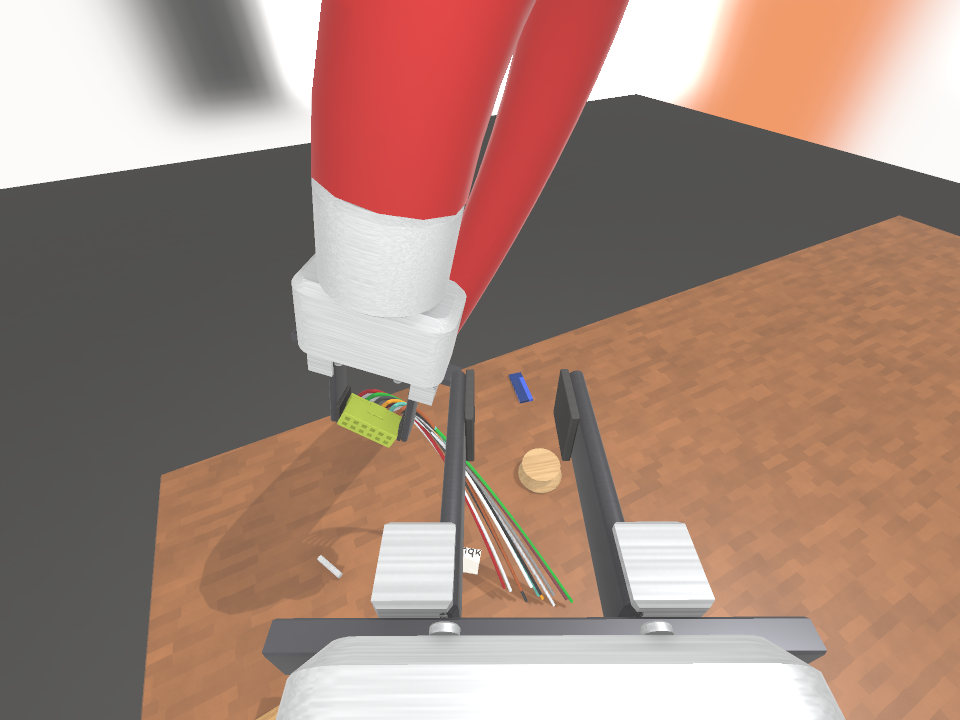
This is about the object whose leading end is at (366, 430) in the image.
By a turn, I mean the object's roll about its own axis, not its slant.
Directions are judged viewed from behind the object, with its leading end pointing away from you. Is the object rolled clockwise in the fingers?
No
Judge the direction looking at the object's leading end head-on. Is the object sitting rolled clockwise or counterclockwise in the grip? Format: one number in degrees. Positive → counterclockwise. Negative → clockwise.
-17
